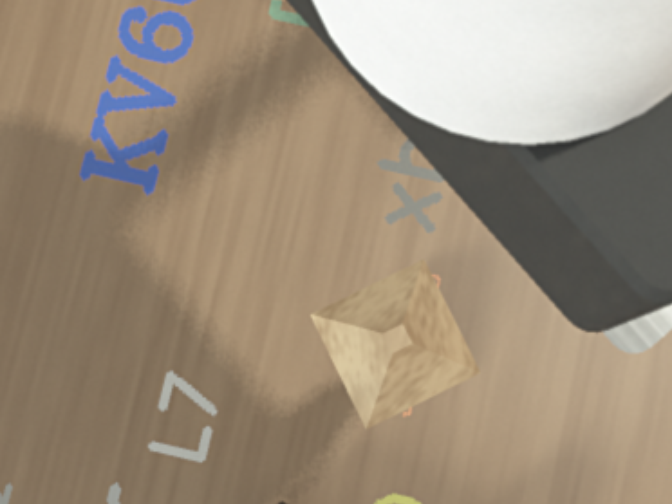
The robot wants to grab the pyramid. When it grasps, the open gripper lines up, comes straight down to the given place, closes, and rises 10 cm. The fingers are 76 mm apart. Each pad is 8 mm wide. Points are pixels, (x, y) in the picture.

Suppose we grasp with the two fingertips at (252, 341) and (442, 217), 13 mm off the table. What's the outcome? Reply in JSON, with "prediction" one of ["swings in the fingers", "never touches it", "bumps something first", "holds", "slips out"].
{"prediction": "never touches it"}
